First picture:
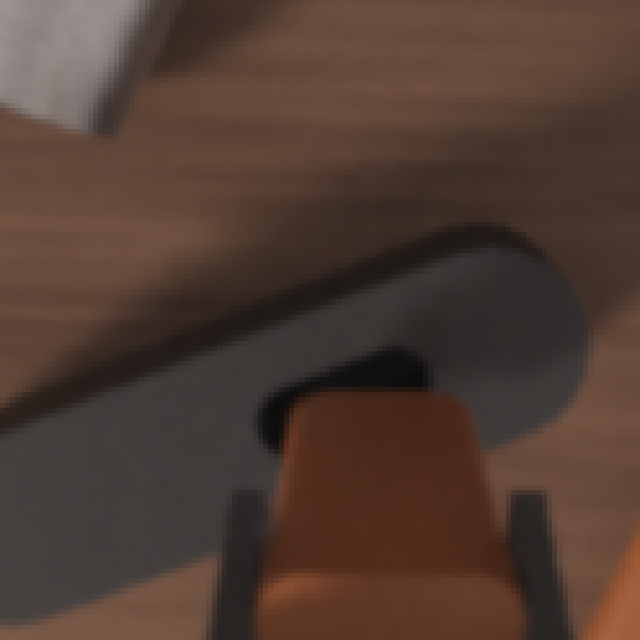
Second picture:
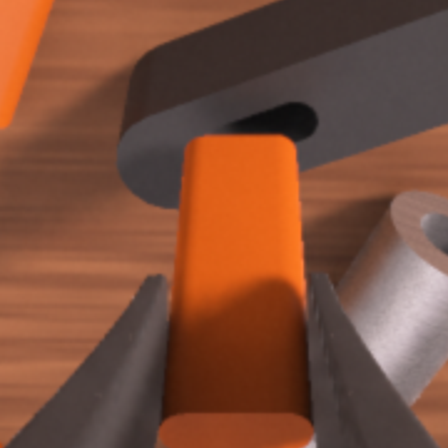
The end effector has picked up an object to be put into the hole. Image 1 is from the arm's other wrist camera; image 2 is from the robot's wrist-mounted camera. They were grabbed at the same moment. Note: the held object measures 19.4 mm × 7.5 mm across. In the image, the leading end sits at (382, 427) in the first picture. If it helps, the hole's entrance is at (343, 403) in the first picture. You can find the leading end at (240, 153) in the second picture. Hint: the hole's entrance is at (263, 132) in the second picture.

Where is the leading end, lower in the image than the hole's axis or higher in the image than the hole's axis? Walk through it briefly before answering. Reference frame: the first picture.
Leading end at (382, 427), hole at (343, 403)
Gap along the axis ≈ 8.0 mm
Pushed straight in, it lands at (381, 411)
Its miss has a component of 7.4 px toward the bottom of the picture
Scale that way ≈ 8.85 px/mm
Offset = 7.4 / 8.85 = 0.8 mm
Answer: Lower
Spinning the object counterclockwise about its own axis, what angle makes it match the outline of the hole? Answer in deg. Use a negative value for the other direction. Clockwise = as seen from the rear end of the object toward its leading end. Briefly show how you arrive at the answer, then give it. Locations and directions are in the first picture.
Across its leading end, its midline runs from (292, 427) to (472, 427)
Matched to the hole, that would run from (298, 459) to (466, 394)
So it's rolled about 22° clockwise
Answer: +22
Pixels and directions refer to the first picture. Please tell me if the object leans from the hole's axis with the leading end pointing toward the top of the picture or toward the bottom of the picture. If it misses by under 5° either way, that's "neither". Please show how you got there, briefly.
Leading end at (382, 427)
50 mm back along its center line: (387, 571)
If it were straight, that would be at (387, 571)
The difference has a component of 0.0 px toward the top of the picture
At about 12.15 px/mm, that's 0.0 / 12.15 = 0.0 mm
Its rear end leans asin(0.0 / 50) = 0° that way
Answer: neither
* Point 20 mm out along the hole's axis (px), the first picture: (341, 446)
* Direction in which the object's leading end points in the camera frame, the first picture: [0.00, -0.24, 0.97]
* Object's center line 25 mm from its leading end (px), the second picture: (238, 244)
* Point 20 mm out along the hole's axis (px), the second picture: (265, 198)
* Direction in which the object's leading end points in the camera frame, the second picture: [0.01, -0.58, 0.82]
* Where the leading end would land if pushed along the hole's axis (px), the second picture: (240, 129)
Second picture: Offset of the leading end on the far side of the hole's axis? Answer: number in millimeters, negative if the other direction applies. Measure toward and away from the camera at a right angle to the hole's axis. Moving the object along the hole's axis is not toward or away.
-0.8
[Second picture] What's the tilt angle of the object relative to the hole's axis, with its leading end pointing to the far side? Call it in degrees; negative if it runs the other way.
0
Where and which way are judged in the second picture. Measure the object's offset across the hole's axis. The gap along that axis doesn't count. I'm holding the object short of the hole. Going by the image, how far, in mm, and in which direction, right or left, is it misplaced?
4.2 mm, left
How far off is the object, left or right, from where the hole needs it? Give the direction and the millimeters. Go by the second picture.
4.2 mm left
